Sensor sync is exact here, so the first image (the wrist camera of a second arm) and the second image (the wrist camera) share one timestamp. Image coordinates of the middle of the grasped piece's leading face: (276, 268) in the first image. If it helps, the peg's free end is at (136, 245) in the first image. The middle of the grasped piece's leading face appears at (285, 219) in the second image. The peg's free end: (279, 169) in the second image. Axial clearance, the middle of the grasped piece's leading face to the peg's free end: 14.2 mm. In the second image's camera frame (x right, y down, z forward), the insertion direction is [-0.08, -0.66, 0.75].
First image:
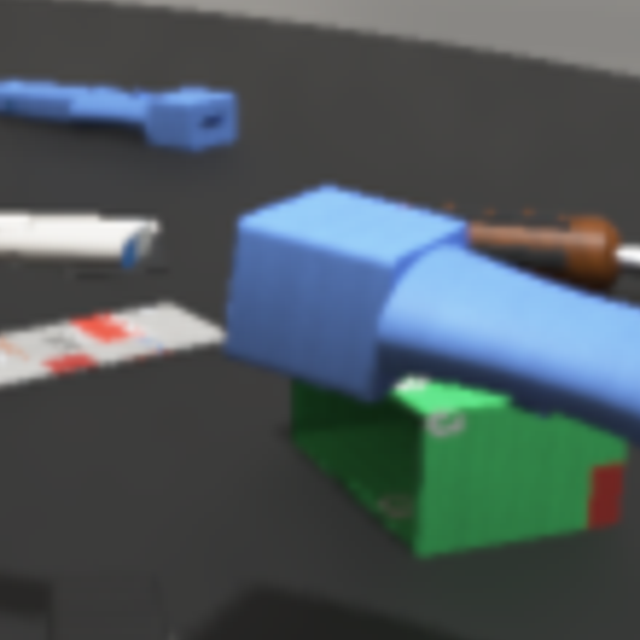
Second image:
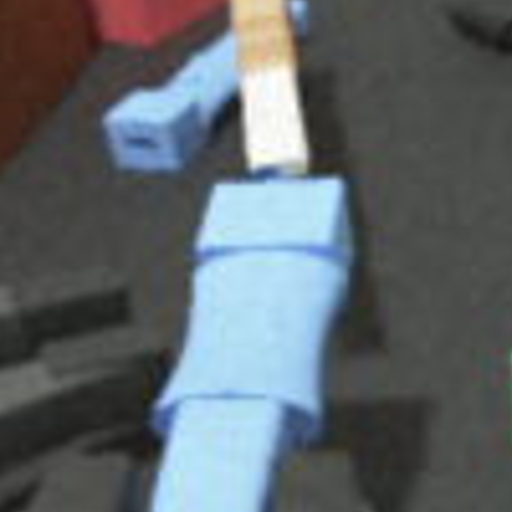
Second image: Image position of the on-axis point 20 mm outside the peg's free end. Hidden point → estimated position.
(286, 228)
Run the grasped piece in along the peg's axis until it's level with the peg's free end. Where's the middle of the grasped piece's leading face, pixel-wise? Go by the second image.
(279, 178)
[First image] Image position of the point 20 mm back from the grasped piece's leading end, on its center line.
(468, 322)
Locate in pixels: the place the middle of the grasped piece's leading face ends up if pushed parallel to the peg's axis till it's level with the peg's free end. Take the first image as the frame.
(136, 259)
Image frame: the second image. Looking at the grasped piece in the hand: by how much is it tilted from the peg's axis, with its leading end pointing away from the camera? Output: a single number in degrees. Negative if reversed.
-8
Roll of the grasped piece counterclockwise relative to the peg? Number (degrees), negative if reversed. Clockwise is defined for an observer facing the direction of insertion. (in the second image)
-2
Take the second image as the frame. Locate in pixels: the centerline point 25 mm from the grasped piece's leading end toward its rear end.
(259, 325)
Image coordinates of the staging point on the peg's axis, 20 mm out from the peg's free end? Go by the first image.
(335, 257)
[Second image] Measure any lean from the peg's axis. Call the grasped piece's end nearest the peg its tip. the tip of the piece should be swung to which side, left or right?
left
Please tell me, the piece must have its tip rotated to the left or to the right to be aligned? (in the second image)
To the left.
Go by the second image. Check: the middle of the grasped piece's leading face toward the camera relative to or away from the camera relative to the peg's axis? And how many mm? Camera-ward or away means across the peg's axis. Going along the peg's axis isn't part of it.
Away, 2 mm
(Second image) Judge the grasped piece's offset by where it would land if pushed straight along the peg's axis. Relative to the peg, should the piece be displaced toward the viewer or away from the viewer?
Toward the viewer
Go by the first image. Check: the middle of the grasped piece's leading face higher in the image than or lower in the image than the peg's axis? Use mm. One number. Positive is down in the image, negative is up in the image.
+1
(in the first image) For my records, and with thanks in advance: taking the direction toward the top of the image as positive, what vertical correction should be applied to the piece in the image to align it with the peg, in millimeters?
+1 mm
